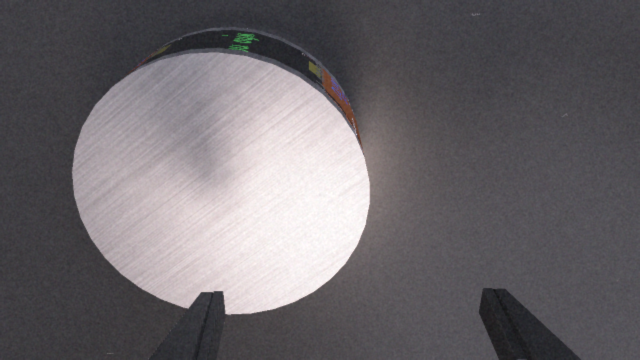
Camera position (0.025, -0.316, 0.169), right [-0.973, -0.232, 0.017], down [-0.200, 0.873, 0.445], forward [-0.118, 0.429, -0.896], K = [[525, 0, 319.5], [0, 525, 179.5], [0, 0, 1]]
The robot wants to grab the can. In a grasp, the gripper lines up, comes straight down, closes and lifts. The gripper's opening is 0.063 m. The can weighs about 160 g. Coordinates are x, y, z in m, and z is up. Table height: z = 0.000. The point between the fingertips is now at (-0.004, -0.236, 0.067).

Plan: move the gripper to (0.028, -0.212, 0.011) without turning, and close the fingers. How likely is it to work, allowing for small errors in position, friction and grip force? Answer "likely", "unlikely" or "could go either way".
unlikely

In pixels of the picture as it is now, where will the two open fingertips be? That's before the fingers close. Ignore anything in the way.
(147, 237) and (326, 236)
